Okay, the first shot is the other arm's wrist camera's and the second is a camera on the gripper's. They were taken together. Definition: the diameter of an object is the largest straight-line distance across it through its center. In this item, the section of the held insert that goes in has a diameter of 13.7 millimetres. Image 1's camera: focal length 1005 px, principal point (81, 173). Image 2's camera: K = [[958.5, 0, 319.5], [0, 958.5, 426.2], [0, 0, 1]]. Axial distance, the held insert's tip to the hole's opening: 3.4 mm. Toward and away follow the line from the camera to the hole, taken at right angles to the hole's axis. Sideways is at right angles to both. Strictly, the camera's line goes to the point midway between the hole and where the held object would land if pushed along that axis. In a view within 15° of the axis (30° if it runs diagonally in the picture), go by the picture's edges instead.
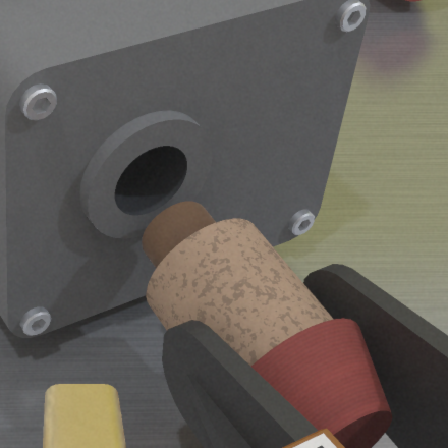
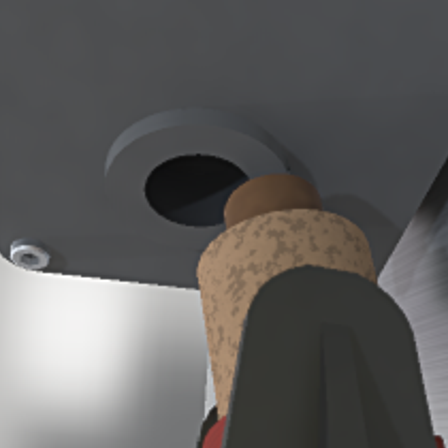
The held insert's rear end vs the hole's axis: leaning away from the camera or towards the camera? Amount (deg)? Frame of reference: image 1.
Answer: away, 5°

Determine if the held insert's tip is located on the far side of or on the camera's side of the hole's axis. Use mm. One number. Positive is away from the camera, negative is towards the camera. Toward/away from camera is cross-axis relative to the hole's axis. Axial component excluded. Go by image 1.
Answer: 10
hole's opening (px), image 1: (151, 181)
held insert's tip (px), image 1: (172, 227)
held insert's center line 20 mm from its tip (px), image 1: (233, 306)
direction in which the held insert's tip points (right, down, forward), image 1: [-0.47, -0.65, 0.59]
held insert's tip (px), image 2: (272, 205)
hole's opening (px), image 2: (199, 192)
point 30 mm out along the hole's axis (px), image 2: (201, 375)
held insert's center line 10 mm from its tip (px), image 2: (283, 263)
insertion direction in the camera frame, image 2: [-0.07, -0.89, 0.45]
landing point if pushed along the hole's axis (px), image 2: (271, 186)
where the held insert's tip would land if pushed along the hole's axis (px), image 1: (162, 216)

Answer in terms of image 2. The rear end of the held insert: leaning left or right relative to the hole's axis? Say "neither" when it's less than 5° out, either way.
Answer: right

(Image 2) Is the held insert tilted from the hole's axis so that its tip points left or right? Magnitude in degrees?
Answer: left, 6°
